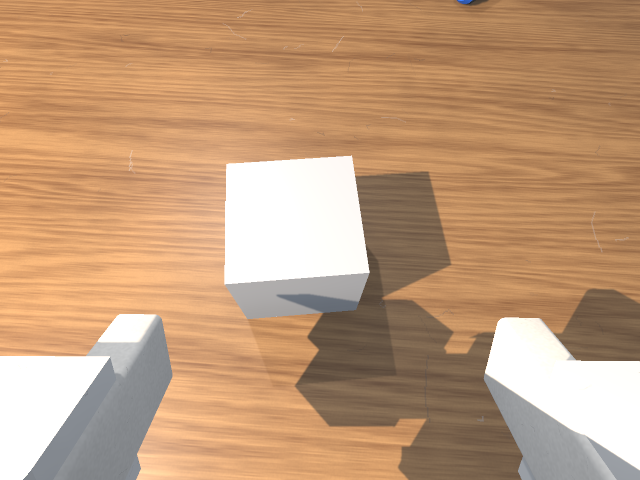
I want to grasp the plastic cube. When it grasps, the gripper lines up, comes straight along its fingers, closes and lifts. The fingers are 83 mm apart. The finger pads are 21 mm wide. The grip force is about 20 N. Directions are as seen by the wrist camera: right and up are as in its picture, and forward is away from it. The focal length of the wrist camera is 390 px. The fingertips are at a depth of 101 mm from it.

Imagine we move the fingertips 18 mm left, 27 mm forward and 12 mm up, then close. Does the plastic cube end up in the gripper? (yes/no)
no

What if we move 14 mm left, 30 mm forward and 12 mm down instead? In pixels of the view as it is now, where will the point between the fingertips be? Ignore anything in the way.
(285, 358)

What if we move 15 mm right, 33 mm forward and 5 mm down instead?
(372, 337)

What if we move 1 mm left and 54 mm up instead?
(324, 141)

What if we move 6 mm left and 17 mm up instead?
(307, 281)
